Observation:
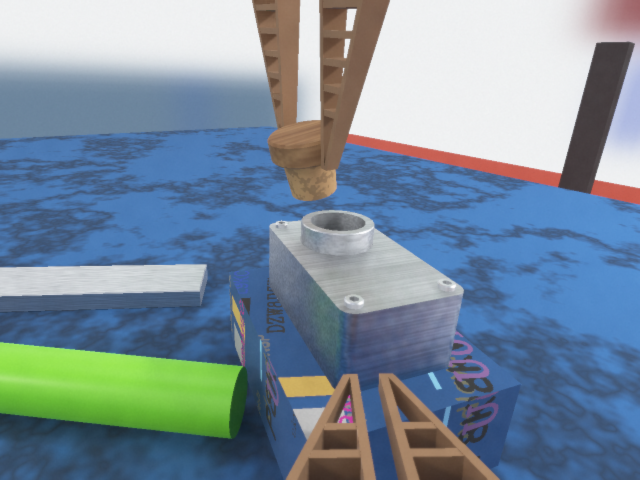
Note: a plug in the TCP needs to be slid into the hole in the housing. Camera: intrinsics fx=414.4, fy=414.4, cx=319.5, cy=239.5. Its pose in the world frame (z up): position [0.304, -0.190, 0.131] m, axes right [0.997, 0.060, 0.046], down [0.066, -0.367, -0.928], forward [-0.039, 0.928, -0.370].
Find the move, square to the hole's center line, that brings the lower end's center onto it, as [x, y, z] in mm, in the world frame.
[11.4, -16.8, 0.0]
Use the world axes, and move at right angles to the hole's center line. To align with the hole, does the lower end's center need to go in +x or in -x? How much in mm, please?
11 mm +x
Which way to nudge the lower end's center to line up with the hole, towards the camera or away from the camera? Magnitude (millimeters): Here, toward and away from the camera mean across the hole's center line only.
17 mm towards
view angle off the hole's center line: 71°
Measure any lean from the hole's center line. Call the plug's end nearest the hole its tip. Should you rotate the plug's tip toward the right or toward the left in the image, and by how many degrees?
Toward the left, 11°
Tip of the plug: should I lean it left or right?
Left.
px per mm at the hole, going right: 2.4
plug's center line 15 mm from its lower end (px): (308, 158)
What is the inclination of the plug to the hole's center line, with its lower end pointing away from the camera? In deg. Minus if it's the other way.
12
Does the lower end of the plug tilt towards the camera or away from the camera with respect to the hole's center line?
away
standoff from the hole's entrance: 8 mm
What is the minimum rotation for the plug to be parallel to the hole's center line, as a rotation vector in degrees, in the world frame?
[-12, 10, 0]
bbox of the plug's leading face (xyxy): [291, 179, 336, 200]
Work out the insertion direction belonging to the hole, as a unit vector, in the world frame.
[0.00, 0.00, -1.00]
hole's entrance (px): (337, 221)
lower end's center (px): (314, 190)
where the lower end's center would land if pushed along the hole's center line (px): (313, 207)
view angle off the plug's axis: 64°
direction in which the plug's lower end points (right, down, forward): [0.15, 0.83, 0.54]
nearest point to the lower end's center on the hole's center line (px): (339, 202)
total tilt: 16°
